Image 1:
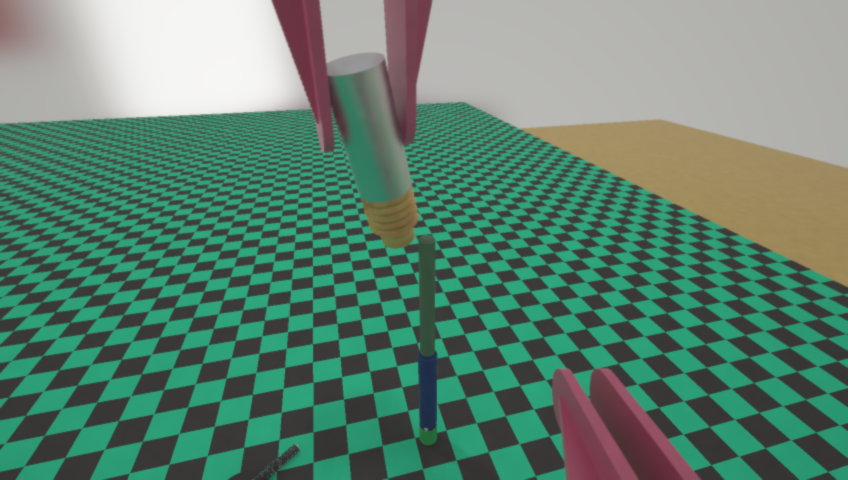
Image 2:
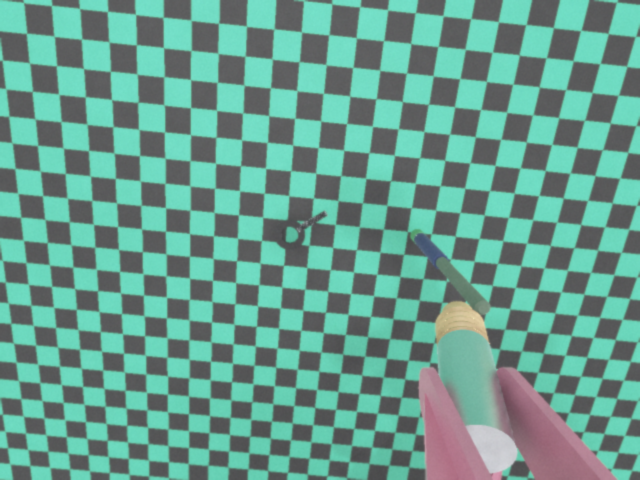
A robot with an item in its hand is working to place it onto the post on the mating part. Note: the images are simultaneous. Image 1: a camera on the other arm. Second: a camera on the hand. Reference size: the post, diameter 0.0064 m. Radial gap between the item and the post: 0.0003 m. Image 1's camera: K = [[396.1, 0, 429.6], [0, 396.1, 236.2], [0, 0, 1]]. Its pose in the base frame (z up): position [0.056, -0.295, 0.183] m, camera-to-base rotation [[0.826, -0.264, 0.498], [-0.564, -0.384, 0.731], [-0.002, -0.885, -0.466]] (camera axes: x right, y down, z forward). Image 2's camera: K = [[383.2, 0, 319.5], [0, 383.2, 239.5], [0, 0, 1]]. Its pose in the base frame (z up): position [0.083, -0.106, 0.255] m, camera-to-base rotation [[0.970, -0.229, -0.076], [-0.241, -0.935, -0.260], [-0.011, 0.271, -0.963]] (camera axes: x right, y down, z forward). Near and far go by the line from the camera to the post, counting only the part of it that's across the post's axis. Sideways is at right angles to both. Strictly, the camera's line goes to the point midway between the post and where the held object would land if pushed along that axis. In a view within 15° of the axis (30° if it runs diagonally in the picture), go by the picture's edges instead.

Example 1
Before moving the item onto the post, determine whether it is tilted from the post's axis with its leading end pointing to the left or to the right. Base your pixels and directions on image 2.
Right
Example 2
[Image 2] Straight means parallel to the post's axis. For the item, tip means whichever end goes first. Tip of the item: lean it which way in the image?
Left
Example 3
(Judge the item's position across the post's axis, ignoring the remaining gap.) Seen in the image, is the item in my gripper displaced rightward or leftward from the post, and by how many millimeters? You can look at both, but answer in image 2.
Leftward, 9.1 mm
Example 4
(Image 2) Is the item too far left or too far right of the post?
left
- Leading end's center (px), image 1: (398, 238)
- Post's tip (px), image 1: (426, 236)
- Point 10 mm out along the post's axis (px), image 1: (426, 212)
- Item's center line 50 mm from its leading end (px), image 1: (362, 102)
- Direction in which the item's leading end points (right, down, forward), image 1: [0.15, 0.75, 0.64]
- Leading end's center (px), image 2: (457, 313)
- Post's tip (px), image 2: (483, 309)
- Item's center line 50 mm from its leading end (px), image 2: (474, 416)
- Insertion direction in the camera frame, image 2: [0.01, -0.27, 0.96]
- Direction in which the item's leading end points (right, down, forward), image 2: [0.22, -0.40, 0.89]
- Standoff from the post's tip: 2.1 mm
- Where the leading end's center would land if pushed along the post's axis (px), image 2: (455, 311)
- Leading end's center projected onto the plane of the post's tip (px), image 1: (398, 243)
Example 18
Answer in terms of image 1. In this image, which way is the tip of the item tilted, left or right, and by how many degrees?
Right, 9 degrees
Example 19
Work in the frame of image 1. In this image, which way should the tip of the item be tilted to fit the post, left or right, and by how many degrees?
Left, 9 degrees
